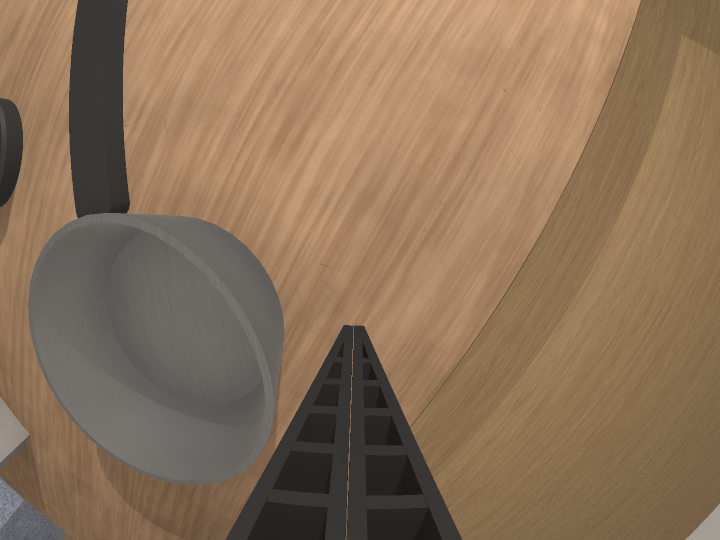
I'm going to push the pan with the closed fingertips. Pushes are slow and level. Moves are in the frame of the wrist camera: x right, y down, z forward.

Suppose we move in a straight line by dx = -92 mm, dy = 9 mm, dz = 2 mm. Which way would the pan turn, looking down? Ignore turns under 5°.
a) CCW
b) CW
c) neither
c

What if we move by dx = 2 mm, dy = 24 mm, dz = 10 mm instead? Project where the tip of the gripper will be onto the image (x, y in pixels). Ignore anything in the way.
(359, 392)
